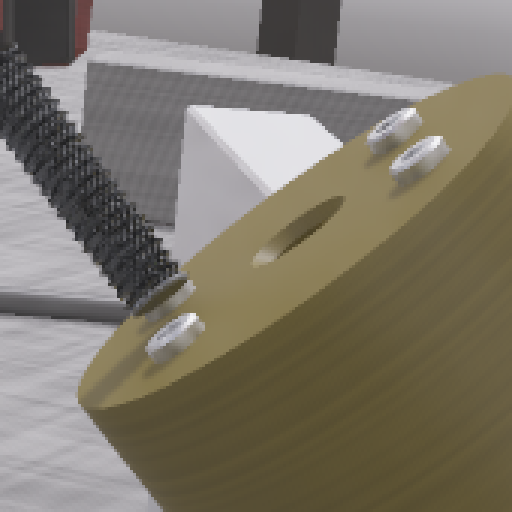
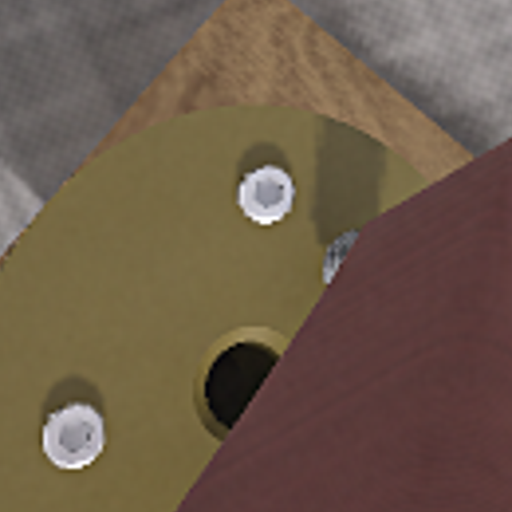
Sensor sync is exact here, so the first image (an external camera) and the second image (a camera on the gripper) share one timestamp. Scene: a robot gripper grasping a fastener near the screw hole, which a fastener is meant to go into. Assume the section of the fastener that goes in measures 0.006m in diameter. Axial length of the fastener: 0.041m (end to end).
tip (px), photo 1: x=161, y=297
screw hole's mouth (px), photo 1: x=298, y=230
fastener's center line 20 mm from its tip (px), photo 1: x=19, y=105
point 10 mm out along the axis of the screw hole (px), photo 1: x=226, y=132
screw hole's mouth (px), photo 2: x=249, y=385
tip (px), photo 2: x=351, y=264
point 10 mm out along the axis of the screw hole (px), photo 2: x=270, y=384
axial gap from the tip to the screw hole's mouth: 2 mm
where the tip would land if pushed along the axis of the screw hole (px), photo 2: x=346, y=266
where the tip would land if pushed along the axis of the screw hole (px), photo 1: x=176, y=318

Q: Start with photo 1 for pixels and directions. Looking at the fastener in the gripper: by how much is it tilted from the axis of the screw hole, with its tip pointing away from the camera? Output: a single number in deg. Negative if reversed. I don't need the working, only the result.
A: -20

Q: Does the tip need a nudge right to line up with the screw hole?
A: yes

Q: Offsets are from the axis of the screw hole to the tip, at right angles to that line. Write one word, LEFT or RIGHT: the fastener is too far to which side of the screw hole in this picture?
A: LEFT

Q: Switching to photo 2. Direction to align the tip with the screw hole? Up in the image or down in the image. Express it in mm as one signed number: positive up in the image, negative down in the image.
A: -10

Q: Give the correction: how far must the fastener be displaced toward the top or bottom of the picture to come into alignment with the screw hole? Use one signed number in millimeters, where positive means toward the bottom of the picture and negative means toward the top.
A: +10 mm

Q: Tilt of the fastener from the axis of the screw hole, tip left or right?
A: left

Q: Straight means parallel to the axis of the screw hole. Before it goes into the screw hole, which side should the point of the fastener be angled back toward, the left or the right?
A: It should be angled back toward the right.
